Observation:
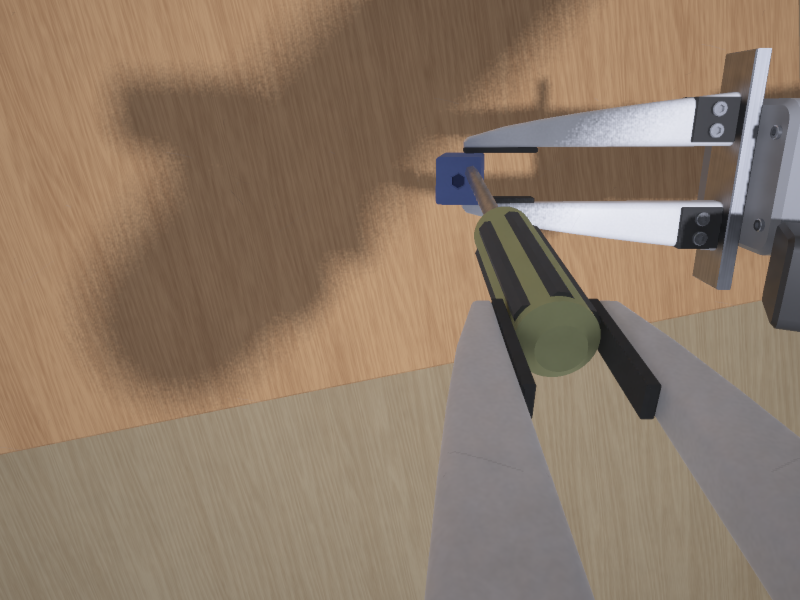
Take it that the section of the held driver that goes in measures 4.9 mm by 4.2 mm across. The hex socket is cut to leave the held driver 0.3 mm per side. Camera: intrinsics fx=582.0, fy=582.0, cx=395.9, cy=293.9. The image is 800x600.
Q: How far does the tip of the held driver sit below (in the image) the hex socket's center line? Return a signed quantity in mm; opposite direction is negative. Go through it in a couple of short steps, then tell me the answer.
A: Tip at (471, 171), hex socket at (458, 181)
Gap along the axis ≈ 2.5 mm
Pushed straight in, it lands at (471, 171)
Its miss has a component of 10.5 px up in the image
Scale that way ≈ 2.71 px/mm
Offset = 10.5 / 2.71 = 3.9 mm
=> -3.9
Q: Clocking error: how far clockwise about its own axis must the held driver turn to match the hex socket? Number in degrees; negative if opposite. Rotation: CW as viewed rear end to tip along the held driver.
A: -15
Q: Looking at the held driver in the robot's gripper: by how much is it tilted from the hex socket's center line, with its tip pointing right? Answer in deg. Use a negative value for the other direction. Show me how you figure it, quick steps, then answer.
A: Tip at (471, 171)
50 mm back along its center line: (491, 211)
If it were straight, that would be at (458, 189)
The difference has a component of 33.3 px right
At about 3.48 px/mm, that's 33.3 / 3.48 = 9.6 mm
Its rear end leans asin(9.6 / 50) = 11° that way, so its tip points left
=> -11
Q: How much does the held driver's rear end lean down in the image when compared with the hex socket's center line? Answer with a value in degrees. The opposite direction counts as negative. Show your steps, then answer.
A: Tip at (471, 171)
50 mm back along its center line: (491, 211)
If it were straight, that would be at (458, 189)
The difference has a component of 22.0 px down in the image
At about 3.47 px/mm, that's 22.0 / 3.47 = 6.3 mm
Its rear end leans asin(6.3 / 50) = 7° that way, so its tip points up in the image
=> 7
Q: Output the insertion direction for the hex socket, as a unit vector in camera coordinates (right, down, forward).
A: [0.19, -0.30, 0.94]
